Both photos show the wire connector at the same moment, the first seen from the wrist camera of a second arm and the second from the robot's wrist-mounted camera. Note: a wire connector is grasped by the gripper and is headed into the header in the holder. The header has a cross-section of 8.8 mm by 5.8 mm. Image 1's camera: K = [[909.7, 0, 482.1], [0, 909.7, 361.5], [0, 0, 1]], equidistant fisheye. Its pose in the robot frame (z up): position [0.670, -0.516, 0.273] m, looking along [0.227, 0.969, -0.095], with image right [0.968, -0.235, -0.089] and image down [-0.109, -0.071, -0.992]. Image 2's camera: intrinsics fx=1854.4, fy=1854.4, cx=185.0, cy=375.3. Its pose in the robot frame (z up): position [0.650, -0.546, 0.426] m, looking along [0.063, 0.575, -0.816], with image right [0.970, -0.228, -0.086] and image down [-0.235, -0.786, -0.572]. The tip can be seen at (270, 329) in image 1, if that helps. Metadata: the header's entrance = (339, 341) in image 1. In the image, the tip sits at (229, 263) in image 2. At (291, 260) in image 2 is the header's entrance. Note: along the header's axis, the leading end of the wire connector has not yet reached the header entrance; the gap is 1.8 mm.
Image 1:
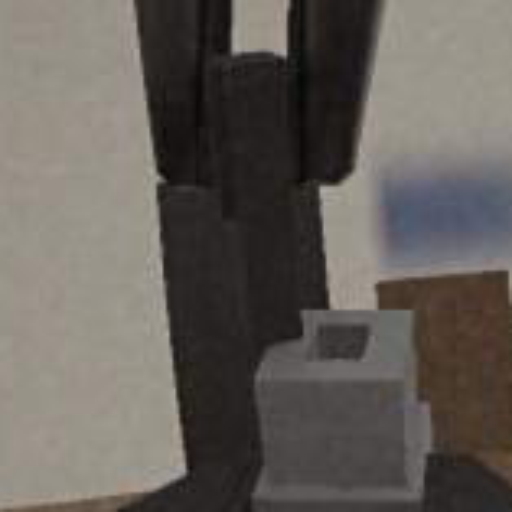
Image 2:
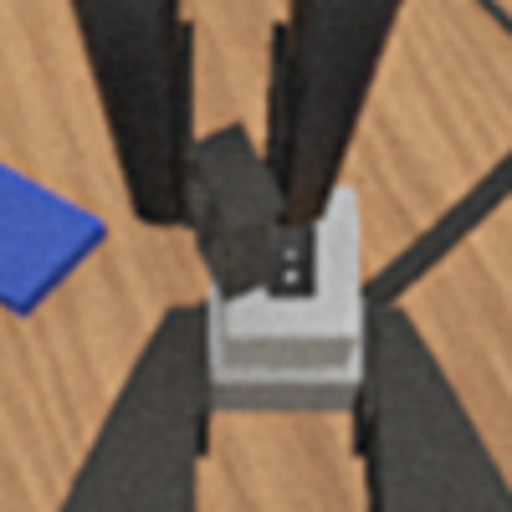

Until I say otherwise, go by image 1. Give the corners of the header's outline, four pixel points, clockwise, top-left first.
(317, 324), (372, 324), (362, 360), (303, 360)

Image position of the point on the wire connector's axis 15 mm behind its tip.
(257, 184)

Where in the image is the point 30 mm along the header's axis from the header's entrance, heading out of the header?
(322, 40)

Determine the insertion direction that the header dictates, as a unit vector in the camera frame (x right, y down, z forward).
[0.00, 0.90, 0.43]

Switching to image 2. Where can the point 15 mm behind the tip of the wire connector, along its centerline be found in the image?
(233, 217)

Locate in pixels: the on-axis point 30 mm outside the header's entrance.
(309, 157)

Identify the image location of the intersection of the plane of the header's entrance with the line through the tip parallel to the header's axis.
(228, 269)

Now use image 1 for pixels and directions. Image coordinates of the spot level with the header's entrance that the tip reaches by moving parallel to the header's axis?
(272, 345)

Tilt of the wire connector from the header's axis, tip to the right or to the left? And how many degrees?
0°

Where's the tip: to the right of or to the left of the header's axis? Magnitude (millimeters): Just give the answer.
6.8 mm left

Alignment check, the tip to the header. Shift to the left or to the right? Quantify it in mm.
6.8 mm right

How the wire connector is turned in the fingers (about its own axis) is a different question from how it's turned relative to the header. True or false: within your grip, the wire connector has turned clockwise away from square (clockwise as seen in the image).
False

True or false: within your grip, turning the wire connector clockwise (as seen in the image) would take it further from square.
False

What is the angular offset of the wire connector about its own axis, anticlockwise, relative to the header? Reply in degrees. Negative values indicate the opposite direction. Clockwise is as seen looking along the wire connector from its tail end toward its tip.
26
